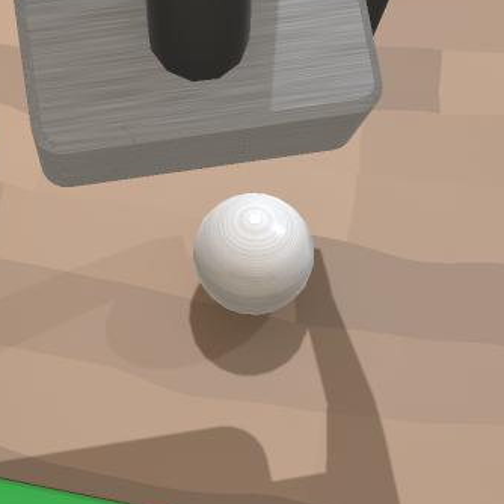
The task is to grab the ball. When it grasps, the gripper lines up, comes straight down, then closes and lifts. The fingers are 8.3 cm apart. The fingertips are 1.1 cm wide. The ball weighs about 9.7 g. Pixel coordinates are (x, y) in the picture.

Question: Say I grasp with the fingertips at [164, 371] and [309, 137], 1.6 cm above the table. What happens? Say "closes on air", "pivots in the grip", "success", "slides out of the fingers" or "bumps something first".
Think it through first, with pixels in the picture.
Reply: Way in: clear.
The fingers overlap it by 1.5 cm from their tips.
Width at the pads: 3.1 cm
Once gripped, the pads press on it about 5° from head-on.
Weight: about 9.7 g
Center of mass: [253, 253], 0.4 cm horizontally from the middle of where it's gripped
The pads can hold that.
Answer: success
